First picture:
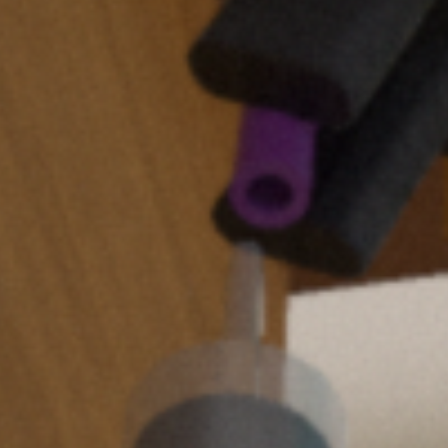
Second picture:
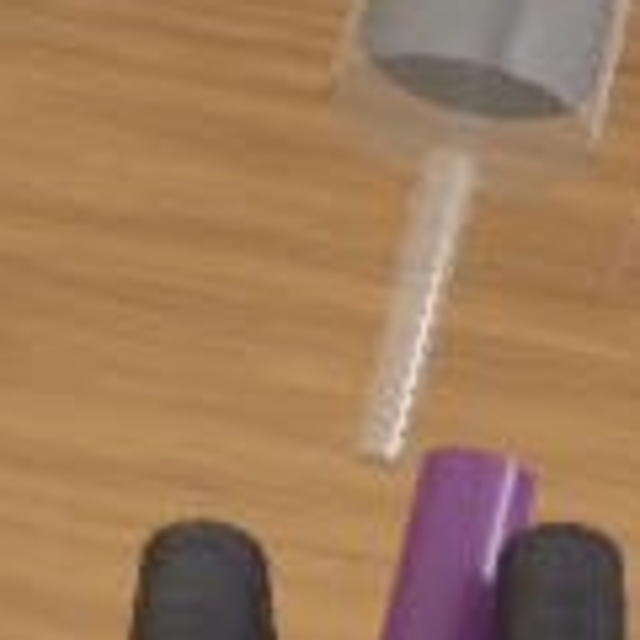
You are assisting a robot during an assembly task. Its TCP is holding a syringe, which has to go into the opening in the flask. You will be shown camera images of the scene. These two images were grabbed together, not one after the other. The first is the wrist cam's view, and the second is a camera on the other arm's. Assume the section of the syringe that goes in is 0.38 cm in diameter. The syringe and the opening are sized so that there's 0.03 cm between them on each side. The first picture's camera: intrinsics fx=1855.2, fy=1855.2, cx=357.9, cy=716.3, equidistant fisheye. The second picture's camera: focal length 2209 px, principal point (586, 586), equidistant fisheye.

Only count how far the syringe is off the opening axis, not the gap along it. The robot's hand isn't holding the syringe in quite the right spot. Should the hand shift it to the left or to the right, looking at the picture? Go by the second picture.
It should shift it to the right.

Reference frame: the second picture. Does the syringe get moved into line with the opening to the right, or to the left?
right

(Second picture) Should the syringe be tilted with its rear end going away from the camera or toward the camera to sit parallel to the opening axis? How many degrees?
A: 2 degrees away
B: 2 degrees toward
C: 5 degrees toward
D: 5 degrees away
A

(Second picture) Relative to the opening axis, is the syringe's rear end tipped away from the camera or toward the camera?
toward

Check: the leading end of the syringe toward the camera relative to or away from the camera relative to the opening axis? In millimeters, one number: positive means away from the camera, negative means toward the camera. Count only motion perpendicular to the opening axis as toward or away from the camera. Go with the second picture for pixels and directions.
3.4

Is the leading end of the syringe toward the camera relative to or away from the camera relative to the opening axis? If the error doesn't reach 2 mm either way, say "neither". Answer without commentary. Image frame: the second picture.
away
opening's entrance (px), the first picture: (269, 194)
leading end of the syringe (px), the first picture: (245, 255)
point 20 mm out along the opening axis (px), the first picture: (255, 330)
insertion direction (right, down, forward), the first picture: [0.02, -0.77, 0.64]
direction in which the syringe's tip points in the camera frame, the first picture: [-0.01, -0.76, 0.65]
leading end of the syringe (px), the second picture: (377, 462)
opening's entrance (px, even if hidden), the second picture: (479, 470)
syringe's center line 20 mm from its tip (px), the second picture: (445, 184)
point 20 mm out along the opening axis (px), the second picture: (543, 190)
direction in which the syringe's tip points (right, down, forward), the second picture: [-0.19, 0.94, -0.28]
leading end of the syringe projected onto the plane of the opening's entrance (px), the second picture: (377, 465)
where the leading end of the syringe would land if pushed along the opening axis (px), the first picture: (246, 254)
